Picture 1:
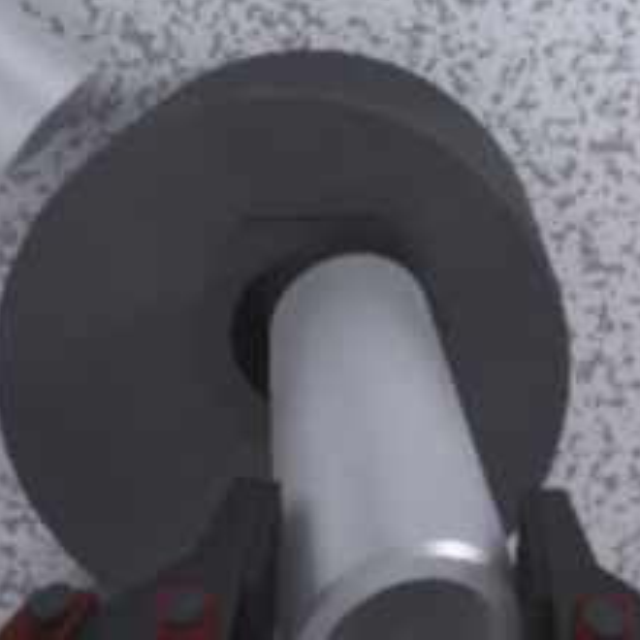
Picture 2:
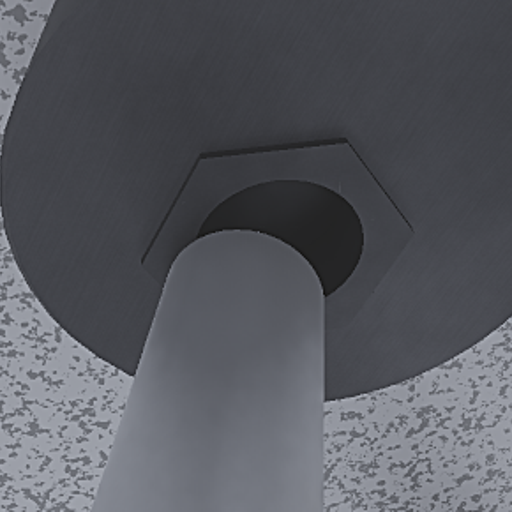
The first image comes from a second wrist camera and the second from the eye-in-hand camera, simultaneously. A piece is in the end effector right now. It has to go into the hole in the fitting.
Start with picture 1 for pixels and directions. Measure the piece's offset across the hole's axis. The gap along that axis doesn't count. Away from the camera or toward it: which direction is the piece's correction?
Away from the camera.

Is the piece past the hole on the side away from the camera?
No

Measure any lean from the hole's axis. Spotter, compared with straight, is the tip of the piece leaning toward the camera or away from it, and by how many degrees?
Toward the camera, 4°

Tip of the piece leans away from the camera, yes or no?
No

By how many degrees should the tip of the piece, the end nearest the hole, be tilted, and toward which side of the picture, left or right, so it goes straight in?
13° to the right

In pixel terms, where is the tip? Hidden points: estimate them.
(350, 326)

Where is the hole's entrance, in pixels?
(314, 334)

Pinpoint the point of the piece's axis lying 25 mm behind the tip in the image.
(366, 418)

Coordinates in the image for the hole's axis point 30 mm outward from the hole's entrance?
(290, 429)

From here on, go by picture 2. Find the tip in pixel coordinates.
(244, 298)

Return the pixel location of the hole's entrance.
(279, 249)

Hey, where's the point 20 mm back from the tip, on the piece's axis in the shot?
(230, 380)

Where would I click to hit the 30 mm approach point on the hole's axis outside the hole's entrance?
(305, 381)

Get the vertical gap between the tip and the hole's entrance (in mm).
6.6

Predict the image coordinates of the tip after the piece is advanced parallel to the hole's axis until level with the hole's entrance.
(241, 273)

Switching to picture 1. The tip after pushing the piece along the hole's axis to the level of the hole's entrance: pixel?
(353, 309)
